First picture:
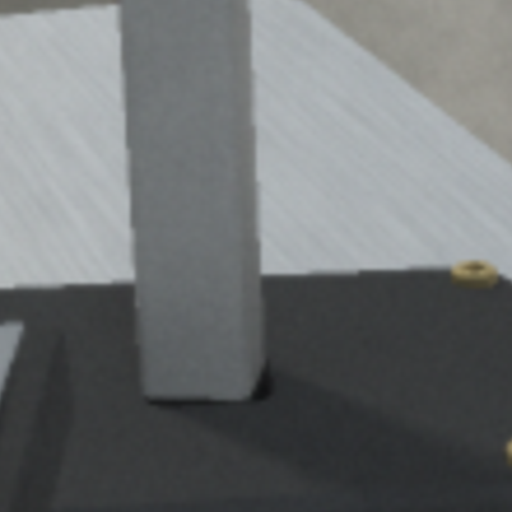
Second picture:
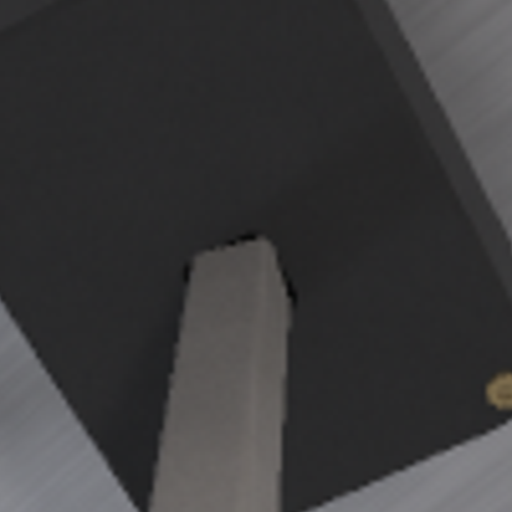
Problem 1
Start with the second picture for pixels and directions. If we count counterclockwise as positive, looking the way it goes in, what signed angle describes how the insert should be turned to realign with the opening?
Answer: 12°
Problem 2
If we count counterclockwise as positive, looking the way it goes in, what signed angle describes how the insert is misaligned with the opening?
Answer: -12°
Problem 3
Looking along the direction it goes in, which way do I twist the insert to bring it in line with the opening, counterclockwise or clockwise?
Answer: Twist it 12° counterclockwise.
